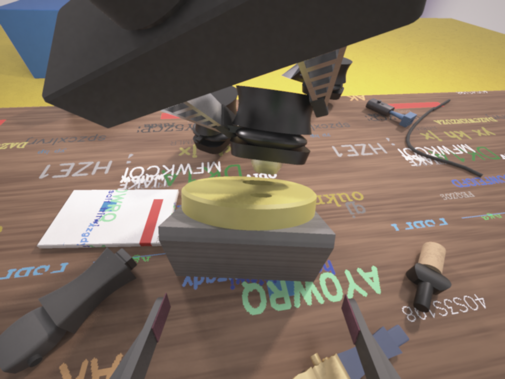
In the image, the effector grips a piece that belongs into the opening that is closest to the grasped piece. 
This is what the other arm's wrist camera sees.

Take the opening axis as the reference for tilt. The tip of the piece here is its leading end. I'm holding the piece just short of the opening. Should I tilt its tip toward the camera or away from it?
Toward the camera.
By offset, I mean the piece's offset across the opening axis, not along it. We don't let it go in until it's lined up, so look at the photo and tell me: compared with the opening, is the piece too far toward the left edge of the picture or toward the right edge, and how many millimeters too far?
Toward the right edge, 4.1 mm
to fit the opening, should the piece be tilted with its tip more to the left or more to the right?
right
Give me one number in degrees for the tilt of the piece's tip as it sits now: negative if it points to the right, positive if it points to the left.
+5°
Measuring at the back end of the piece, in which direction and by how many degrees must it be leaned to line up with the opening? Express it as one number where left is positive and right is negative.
+5°
